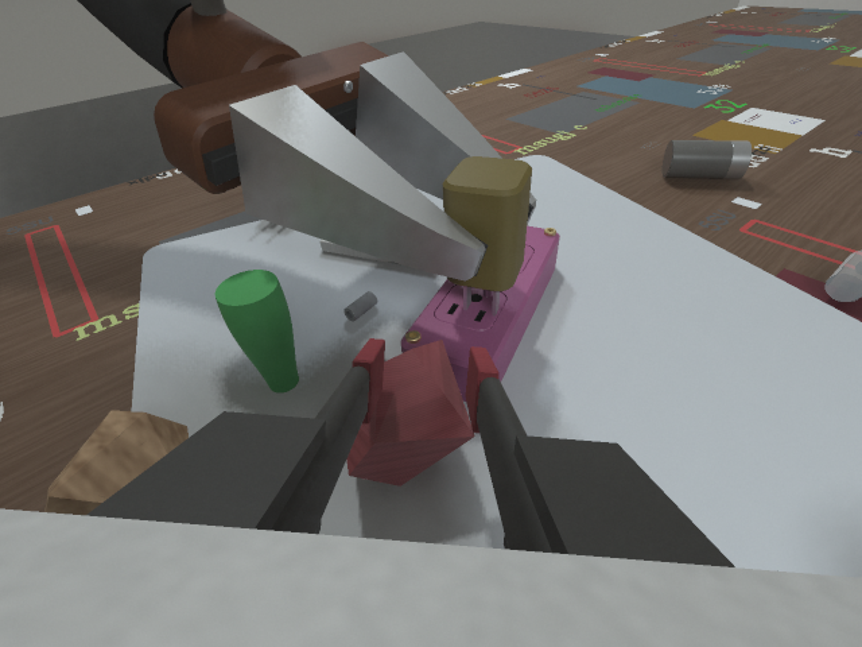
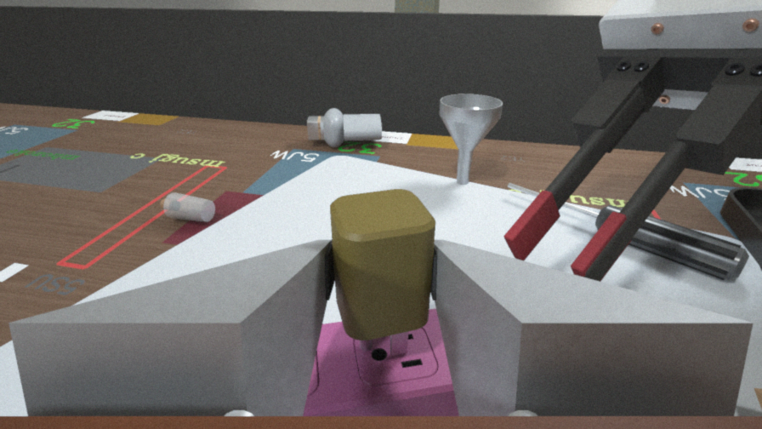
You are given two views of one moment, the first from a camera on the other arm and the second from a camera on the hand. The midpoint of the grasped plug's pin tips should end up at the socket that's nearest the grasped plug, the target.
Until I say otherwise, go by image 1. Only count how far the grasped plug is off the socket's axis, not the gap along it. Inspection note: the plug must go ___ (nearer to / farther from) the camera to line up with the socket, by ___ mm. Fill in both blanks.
Nearer to, 2 mm

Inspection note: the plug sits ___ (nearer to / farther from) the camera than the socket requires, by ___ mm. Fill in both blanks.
Farther from, 2 mm

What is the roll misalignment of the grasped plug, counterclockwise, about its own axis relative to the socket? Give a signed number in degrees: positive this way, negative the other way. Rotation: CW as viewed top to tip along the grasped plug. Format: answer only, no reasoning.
5

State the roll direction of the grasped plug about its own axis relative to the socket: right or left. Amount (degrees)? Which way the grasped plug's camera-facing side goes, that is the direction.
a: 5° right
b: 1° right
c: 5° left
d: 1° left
a

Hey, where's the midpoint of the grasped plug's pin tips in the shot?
(484, 302)

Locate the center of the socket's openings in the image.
(470, 305)

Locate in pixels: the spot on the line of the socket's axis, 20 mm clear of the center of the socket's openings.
(471, 267)

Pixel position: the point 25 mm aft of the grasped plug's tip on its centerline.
(486, 254)

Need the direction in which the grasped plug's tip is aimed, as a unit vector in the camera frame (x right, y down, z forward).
[0.05, 0.76, 0.65]

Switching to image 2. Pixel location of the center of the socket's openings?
(394, 352)

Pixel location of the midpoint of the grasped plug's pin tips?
(381, 343)

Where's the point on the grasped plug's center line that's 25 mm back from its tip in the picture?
(381, 293)

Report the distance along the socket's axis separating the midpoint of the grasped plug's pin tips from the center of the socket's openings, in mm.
0 mm

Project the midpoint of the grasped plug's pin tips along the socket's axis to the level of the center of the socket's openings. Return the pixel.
(381, 344)

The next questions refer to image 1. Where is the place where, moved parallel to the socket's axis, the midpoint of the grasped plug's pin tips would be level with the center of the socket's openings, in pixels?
(484, 302)

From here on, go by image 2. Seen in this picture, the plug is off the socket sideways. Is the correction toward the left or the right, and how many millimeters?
Toward the right, 5 mm

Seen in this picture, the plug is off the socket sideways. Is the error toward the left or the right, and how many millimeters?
Toward the left, 5 mm
